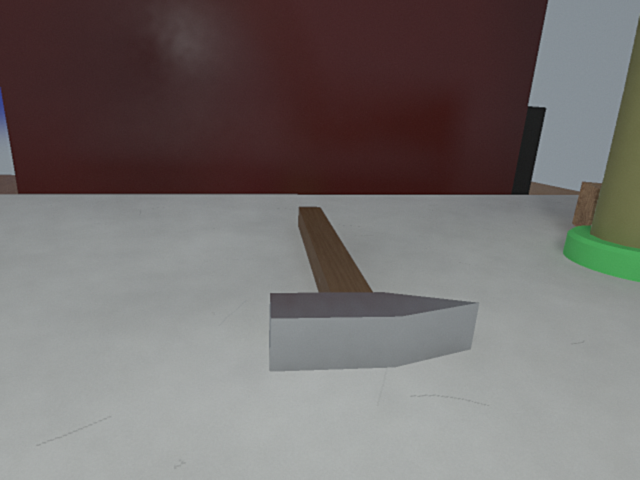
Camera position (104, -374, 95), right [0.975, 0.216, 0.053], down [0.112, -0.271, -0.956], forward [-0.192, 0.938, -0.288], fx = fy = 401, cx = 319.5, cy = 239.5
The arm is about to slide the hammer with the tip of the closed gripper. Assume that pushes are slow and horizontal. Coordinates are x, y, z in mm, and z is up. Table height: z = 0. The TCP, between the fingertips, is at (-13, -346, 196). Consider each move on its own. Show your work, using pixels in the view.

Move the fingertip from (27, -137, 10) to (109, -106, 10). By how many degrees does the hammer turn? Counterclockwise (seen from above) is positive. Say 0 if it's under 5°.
Center of mass: (349, 313)
Path: (276, 252) to (405, 253)
Looking along the push, its line passes 88 mm left of the center of mass.
Pushing on the left turns it clockwise.
Answer: -41

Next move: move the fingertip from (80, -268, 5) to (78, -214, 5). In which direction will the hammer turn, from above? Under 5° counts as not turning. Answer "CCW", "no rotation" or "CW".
Center of mass: (349, 313)
Path: (303, 407) to (330, 327)
Looking along the push, its line passes 8 mm left of the center of mass.
Pushing on the left turns it clockwise.
Answer: CW
